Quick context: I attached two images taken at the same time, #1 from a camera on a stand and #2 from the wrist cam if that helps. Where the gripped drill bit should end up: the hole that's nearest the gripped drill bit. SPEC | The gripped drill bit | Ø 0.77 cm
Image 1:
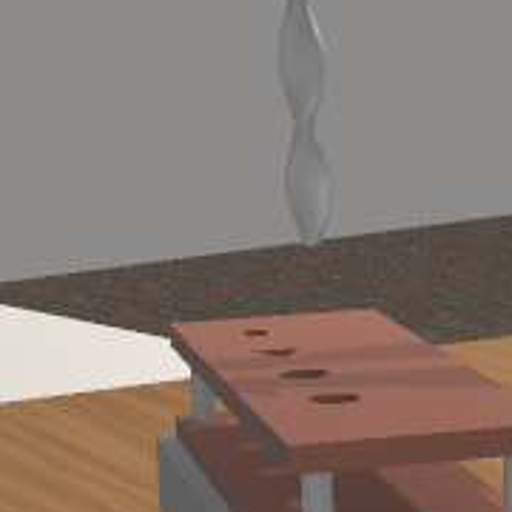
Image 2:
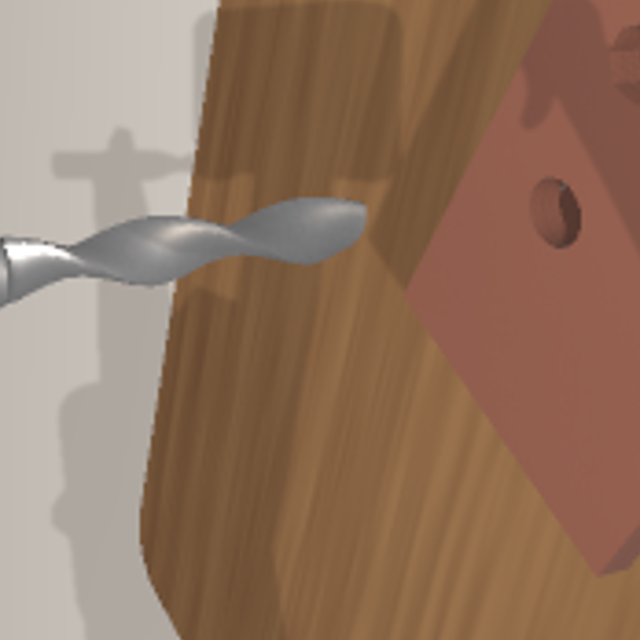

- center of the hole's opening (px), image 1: (334, 398)
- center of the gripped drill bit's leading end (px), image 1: (311, 242)
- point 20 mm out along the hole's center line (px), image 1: (330, 280)
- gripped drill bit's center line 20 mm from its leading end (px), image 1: (304, 118)
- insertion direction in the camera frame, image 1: [0.04, 0.95, 0.30]
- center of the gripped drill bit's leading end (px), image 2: (353, 224)
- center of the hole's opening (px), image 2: (554, 212)
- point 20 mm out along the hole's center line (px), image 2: (419, 230)
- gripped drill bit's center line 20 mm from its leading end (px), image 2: (199, 245)
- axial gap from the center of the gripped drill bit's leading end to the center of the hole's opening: 26.7 mm
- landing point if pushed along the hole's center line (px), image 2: (534, 201)
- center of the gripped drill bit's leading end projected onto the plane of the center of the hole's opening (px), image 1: (317, 401)

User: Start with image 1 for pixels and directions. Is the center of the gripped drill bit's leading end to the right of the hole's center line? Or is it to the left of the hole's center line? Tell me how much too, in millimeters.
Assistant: left, 2.9 mm

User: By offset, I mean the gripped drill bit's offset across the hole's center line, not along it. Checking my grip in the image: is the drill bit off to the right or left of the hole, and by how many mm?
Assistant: Left, 2.9 mm

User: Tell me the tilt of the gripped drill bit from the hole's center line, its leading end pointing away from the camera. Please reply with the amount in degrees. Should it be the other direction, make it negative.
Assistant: 2

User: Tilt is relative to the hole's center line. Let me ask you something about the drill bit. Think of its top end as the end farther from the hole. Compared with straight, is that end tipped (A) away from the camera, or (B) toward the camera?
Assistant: B

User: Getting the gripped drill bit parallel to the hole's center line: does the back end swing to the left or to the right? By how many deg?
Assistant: right, 1 degree

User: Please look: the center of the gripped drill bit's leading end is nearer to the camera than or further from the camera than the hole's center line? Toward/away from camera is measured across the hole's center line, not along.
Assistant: nearer

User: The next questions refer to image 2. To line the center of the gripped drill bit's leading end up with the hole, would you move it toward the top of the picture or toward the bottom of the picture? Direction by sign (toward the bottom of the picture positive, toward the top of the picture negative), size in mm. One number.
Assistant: 1.6

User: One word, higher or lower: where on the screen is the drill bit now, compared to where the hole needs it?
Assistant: higher
